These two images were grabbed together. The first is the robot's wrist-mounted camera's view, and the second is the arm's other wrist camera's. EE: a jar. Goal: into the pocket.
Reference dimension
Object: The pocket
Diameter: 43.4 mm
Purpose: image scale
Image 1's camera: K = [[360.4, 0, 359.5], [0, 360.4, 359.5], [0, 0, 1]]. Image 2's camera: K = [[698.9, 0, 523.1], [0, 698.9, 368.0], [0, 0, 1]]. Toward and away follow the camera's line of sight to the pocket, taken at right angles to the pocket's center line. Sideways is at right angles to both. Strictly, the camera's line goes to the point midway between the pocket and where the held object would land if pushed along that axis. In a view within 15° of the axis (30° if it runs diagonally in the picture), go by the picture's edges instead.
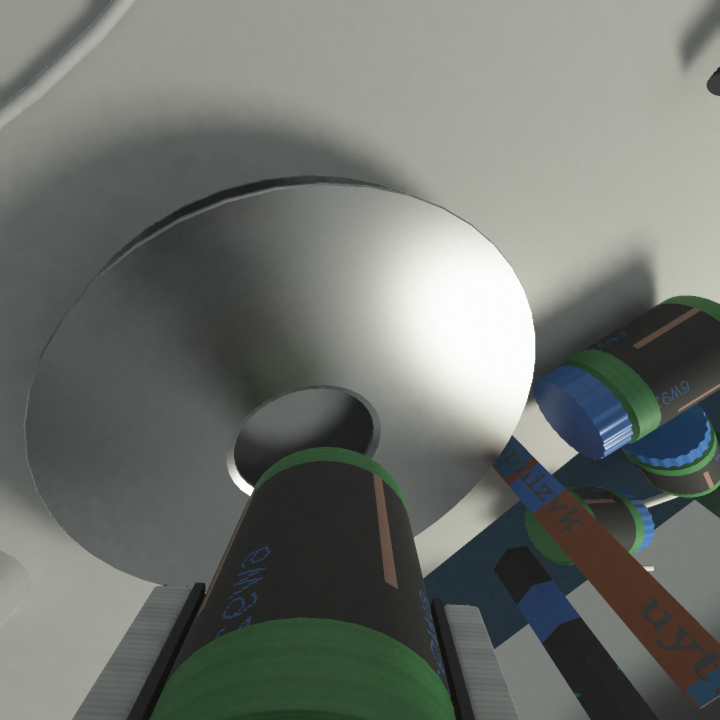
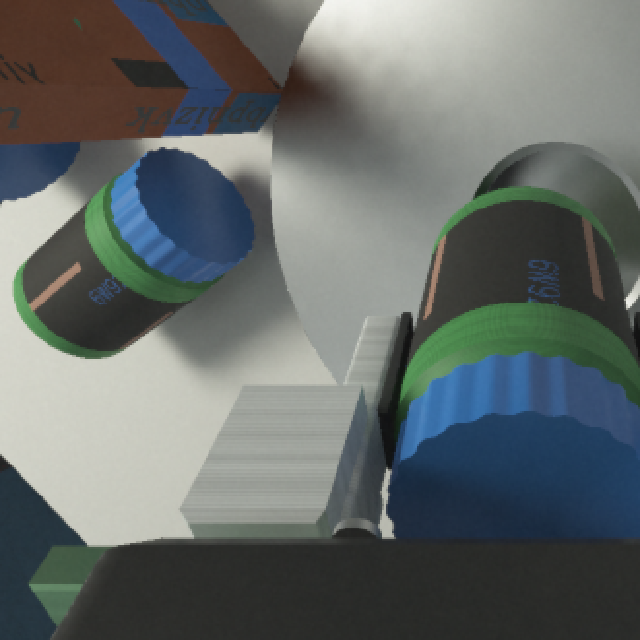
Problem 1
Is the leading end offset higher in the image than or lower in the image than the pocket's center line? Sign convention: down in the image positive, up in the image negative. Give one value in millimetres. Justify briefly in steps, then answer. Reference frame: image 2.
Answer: Leading end at (523, 270), pocket at (555, 244)
Gap along the axis ≈ 24.3 mm
Pushed straight in, it lands at (557, 249)
Its miss has a component of 5.9 px down in the image
Scale that way ≈ 4.16 px/mm
Offset = 5.9 / 4.16 = 1.4 mm
=> 1.4

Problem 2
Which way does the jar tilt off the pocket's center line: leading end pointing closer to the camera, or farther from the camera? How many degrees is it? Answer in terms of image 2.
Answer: farther, 8 deg

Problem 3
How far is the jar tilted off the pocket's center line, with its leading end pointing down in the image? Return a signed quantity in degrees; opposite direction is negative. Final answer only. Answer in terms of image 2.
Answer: -24
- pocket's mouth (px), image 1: (308, 449)
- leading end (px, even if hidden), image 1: (327, 514)
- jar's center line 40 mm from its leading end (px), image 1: (310, 698)
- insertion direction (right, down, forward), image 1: [-0.33, -0.50, 0.80]
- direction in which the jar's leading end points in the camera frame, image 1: [-0.02, -0.24, 0.97]
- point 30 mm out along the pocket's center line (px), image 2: (511, 269)
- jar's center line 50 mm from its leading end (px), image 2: (523, 428)
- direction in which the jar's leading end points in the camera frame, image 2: [0.00, -0.60, 0.80]
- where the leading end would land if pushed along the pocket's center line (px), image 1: (307, 446)

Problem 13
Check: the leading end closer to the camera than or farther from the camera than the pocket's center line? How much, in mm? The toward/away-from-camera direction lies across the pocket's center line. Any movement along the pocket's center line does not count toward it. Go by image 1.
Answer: closer, 1.4 mm

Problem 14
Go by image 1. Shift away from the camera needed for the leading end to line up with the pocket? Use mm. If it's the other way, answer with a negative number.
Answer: 1.4
